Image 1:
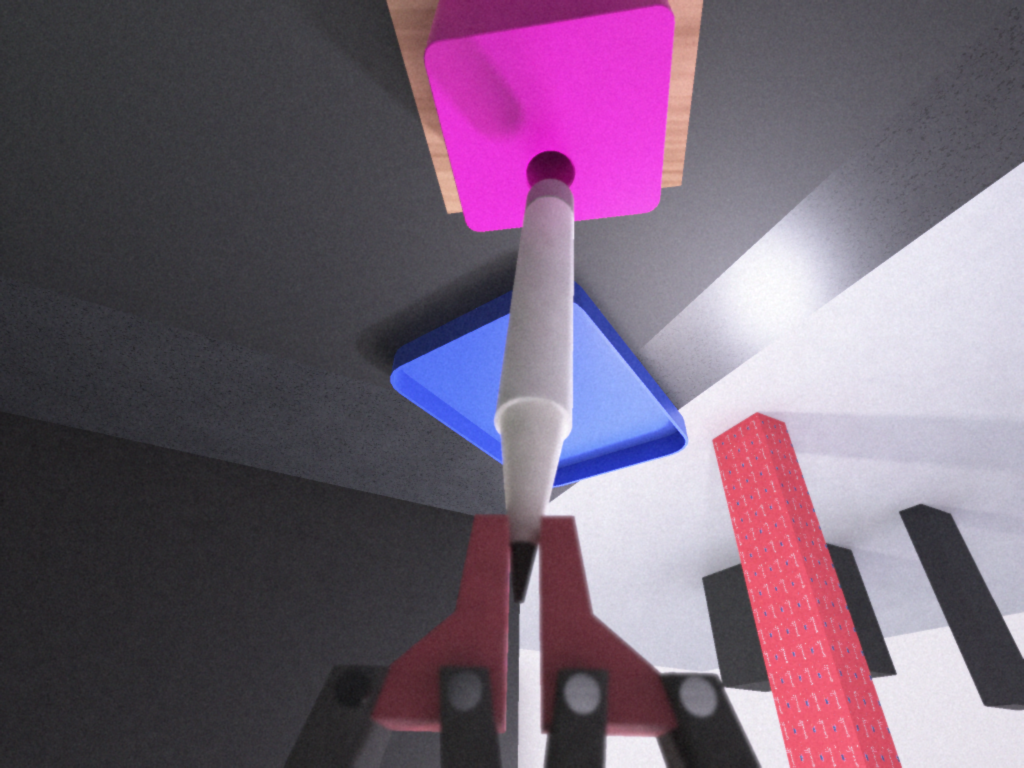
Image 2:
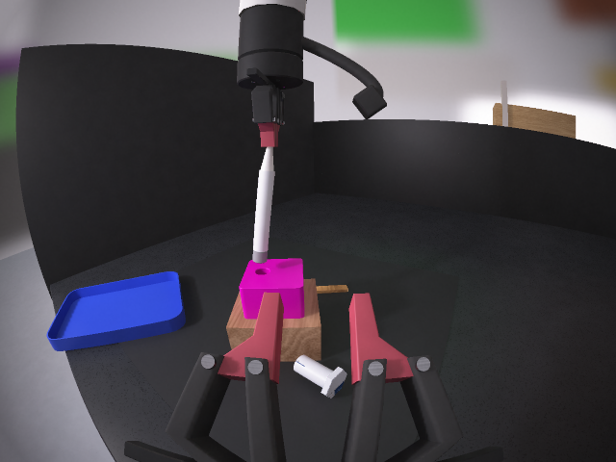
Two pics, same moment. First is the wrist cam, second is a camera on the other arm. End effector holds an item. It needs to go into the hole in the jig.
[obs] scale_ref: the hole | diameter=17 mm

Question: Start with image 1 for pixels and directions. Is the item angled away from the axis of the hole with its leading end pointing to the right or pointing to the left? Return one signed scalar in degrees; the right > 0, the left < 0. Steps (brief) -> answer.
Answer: Leading end at (550, 201)
50 mm back along its center line: (543, 284)
If it were straight, that would be at (553, 303)
The difference has a component of 9.3 px to the left
At about 3.53 px/mm, that's 9.3 / 3.53 = 2.6 mm
Its rear end leans asin(2.6 / 50) = 3° that way, so its leading end points to the right
Answer: 3

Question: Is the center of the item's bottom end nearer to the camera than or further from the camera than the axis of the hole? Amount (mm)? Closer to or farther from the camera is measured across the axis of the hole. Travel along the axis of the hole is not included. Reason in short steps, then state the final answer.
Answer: Image 1: leading end at (550, 201), hole at (549, 174)
Image 2: leading end at (259, 260), hole at (262, 271)
Let g be the gap along the axis, d the offset away from image 1's camera, and s the offset to the right in image 1
s ≈ -0.2 mm
In image 1 it looks 8.7 mm out along the axis: 0.52 g + 0.85 d = 8.7
In image 2 it looks 11.9 mm out along the axis: 0.9 g + 0.1 d - 0.43 s = 11.9
Solving: g = 12.9 mm, d = 2.4 mm
Answer: 2.4 mm further

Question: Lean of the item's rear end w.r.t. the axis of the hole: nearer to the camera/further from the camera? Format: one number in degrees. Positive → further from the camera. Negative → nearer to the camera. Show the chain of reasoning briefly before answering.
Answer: If it were straight, the item would be seen about 34° from end-on
It's seen about 26° from end-on
Its rear end leans 34 - 26 = 8° nearer to the camera, so its leading end points further from the camera
Answer: -8

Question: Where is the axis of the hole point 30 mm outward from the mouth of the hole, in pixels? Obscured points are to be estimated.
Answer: (551, 226)

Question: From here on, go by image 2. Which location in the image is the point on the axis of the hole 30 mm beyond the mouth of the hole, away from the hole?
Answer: (260, 247)

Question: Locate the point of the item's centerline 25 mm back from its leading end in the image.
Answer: (261, 240)

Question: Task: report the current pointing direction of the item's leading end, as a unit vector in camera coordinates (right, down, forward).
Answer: [-0.12, 0.96, 0.26]

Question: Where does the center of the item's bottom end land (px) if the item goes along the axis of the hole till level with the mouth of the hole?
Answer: (260, 271)

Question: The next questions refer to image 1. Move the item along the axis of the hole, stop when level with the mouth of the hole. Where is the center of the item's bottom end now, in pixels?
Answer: (549, 179)

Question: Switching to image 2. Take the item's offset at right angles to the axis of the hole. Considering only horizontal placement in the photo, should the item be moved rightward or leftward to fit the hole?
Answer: It should be moved rightward.

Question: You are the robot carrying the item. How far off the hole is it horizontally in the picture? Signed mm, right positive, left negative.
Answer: -2.1 mm
